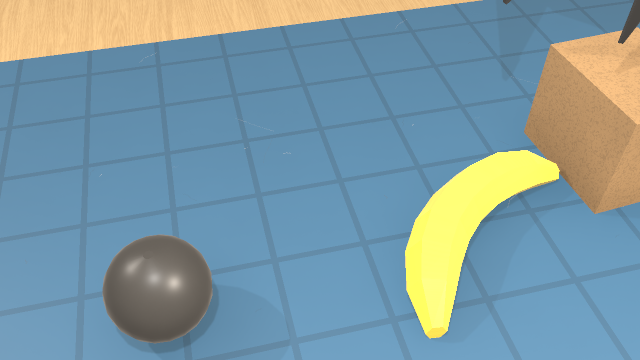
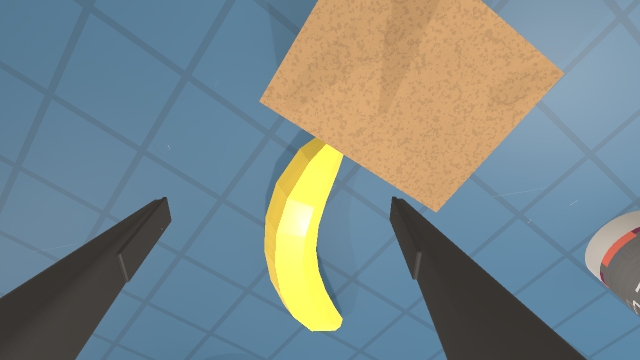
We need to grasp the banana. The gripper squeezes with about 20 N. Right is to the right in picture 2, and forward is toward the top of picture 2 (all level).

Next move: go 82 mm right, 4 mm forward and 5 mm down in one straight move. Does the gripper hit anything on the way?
No.
